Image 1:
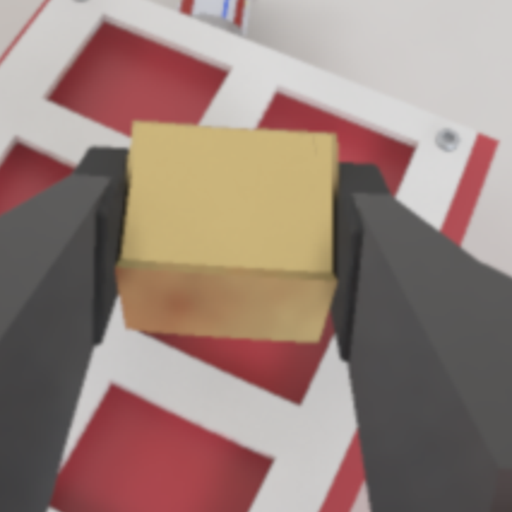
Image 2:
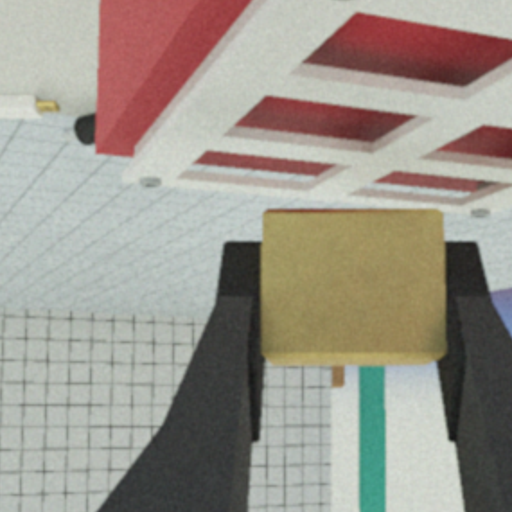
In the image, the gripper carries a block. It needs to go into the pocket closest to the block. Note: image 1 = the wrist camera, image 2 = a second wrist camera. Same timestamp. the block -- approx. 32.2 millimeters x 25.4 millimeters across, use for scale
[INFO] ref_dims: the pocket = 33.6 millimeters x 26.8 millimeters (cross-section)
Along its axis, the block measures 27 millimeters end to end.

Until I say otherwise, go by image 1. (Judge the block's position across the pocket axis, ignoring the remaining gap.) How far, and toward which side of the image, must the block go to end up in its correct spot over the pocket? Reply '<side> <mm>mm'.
right 4.8mm
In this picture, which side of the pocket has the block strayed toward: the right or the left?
It has strayed toward the left.
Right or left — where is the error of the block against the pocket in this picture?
Left
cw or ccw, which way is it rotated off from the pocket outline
ccw
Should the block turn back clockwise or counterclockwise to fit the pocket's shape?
clockwise
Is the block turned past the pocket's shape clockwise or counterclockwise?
counterclockwise
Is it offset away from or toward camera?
Toward
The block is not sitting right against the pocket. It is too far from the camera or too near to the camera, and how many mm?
Too near to the camera, by 0.9 mm.
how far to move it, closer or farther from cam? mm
farther, 0.9 mm
